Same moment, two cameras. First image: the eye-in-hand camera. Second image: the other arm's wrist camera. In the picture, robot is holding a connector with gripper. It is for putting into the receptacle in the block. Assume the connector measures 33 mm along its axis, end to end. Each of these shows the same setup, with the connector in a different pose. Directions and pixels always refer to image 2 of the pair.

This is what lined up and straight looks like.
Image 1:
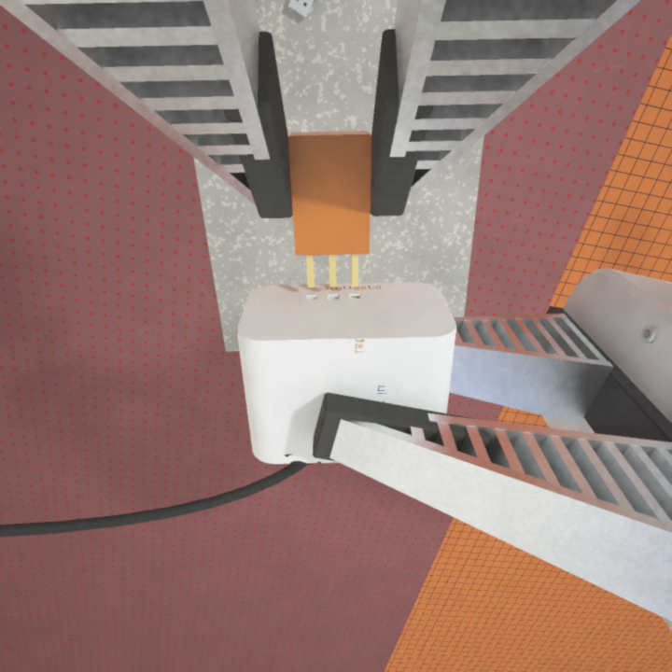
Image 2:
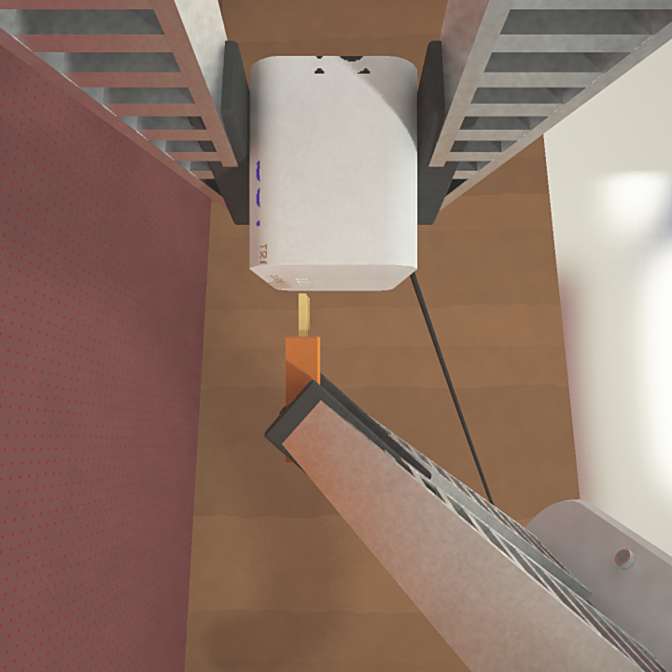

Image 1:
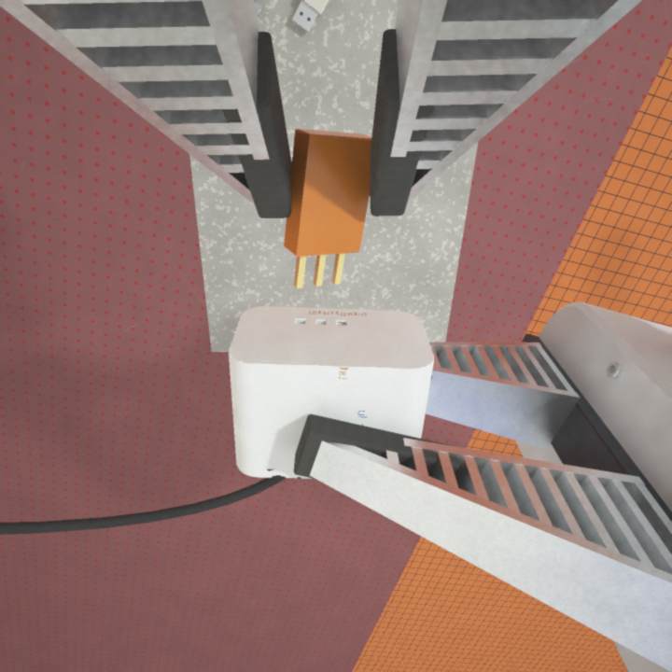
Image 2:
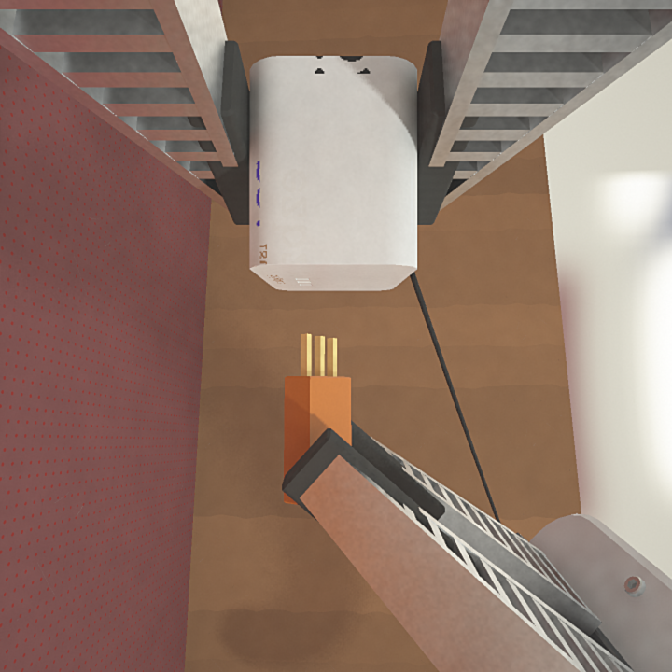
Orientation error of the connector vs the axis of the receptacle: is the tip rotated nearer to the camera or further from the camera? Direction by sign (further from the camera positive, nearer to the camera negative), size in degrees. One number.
5.7
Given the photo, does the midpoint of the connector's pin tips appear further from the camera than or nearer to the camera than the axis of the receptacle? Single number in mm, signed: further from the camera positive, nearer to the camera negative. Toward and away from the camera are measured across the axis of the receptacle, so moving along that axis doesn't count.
1.0
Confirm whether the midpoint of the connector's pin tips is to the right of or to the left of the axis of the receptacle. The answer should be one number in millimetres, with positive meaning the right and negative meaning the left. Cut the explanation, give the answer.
3.2
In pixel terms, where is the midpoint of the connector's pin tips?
(319, 336)

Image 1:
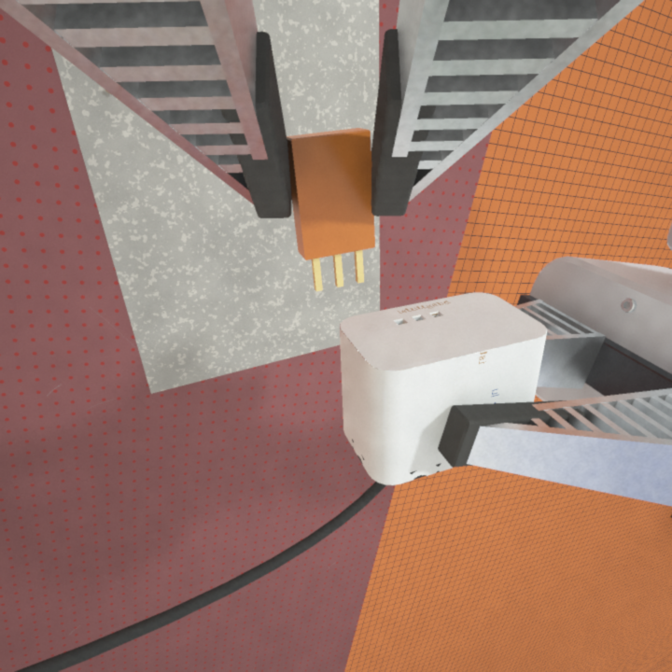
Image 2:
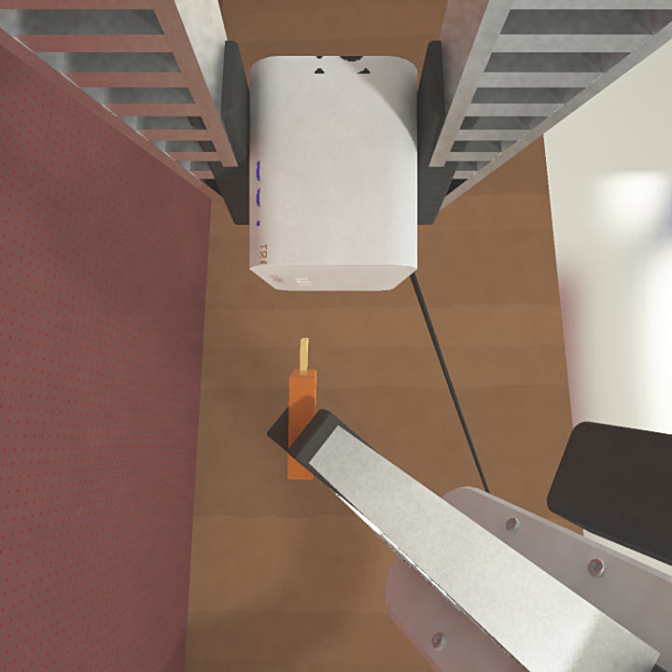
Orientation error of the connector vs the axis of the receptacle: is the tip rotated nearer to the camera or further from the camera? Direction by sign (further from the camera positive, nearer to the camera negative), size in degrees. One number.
-2.1
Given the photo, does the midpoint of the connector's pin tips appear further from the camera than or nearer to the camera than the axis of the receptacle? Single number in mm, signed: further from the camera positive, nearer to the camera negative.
20.5
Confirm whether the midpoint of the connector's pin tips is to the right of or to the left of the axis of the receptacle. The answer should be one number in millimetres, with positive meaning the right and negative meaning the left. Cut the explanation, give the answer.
0.1
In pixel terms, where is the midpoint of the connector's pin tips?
(304, 338)

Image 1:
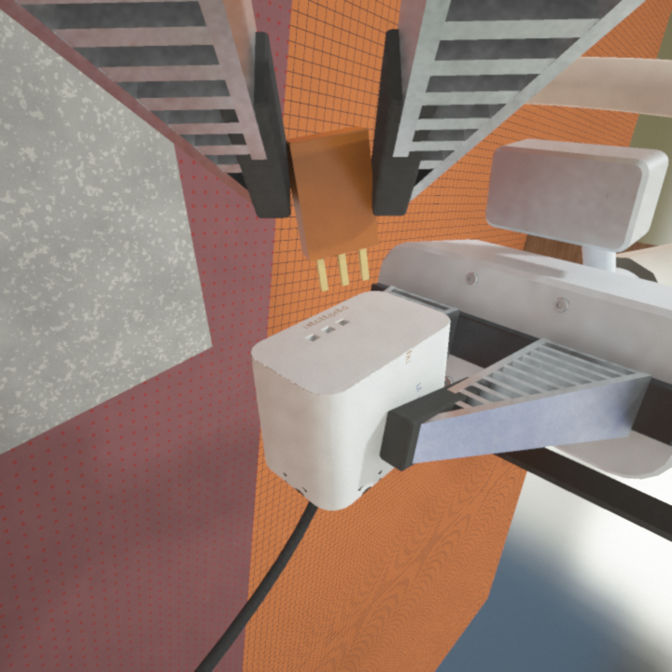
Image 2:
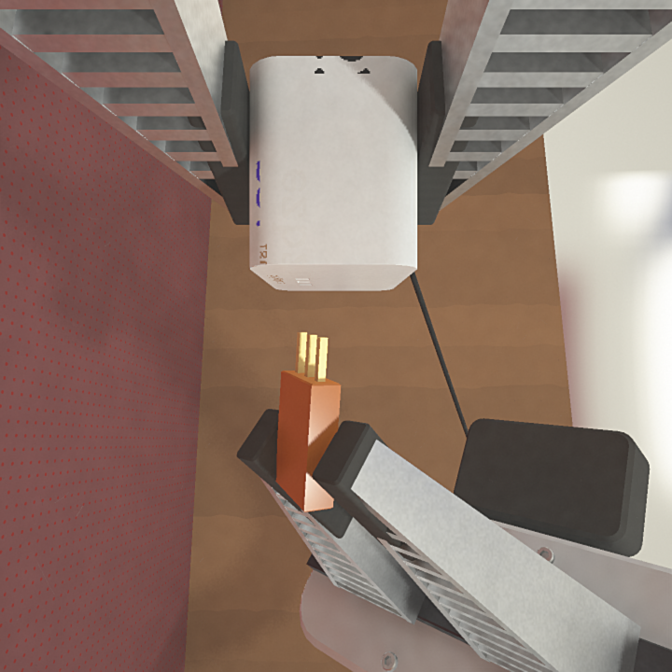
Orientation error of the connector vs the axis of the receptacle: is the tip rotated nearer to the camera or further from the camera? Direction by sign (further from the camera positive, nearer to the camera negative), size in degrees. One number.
-4.6
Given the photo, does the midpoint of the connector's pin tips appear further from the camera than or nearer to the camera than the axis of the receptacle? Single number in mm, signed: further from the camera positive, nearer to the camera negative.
-4.4
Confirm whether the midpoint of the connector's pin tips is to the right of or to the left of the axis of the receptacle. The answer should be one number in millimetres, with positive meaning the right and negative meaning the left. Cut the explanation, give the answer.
1.6
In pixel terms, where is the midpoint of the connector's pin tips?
(311, 334)

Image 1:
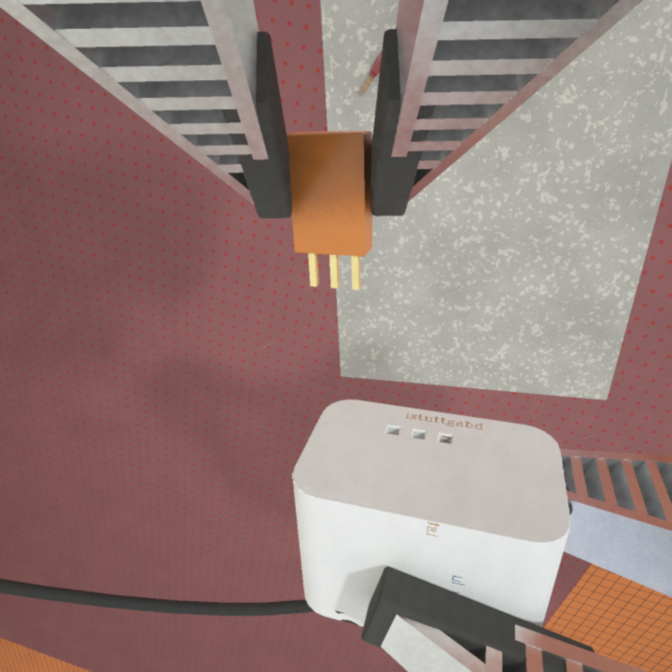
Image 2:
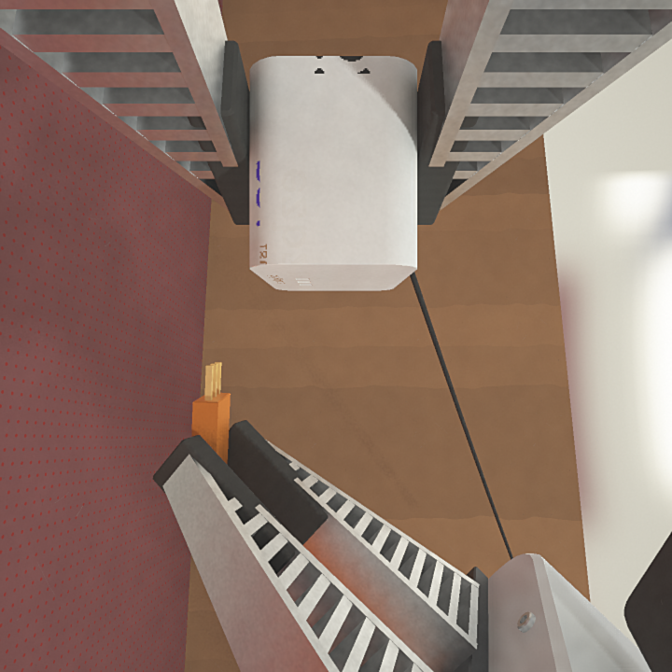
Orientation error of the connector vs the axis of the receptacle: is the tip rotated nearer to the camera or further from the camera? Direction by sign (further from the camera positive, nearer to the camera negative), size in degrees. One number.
-1.5
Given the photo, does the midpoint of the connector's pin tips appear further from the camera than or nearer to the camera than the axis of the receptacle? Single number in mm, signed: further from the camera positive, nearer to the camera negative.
27.3
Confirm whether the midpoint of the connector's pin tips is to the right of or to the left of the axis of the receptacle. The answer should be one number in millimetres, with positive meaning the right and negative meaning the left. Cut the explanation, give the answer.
-20.5
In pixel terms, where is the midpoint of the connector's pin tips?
(214, 363)
